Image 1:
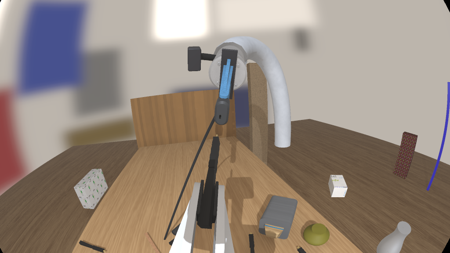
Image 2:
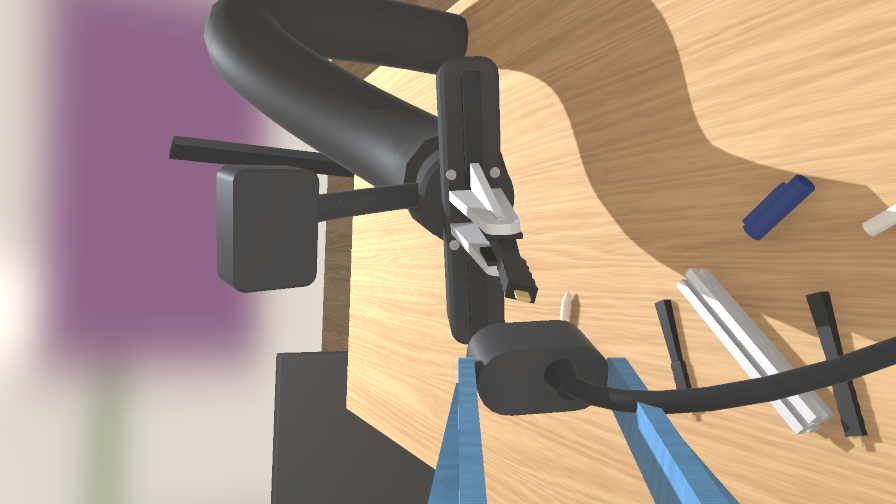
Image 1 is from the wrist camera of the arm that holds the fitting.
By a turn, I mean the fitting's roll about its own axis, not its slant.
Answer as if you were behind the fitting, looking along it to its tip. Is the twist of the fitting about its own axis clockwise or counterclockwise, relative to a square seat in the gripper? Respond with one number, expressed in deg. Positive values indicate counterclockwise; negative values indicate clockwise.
15

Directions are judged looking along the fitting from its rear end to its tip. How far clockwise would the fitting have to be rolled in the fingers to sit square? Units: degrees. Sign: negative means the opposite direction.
15
